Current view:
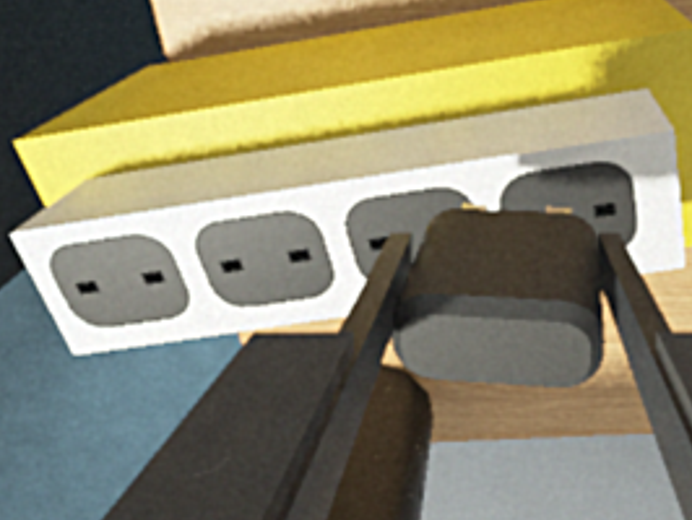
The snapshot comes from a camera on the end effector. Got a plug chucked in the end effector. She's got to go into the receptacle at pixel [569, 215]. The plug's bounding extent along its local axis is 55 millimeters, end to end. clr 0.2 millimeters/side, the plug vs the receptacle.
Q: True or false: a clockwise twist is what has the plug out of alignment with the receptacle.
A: True
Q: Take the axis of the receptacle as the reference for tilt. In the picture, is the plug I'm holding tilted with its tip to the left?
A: No
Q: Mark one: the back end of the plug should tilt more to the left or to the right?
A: right
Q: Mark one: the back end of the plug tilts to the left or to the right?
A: left
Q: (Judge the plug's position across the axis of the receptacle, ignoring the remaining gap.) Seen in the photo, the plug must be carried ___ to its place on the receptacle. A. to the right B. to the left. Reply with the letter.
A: A
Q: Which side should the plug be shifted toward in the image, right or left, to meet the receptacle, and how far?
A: Right, 14.6 mm
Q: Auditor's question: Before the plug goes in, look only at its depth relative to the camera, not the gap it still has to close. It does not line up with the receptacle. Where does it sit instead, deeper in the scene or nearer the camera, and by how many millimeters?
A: Nearer the camera, 14.9 mm
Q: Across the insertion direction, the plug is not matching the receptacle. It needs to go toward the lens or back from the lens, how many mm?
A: Back from the lens, 14.9 mm.
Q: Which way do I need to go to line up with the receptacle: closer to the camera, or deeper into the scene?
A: Deeper into the scene.
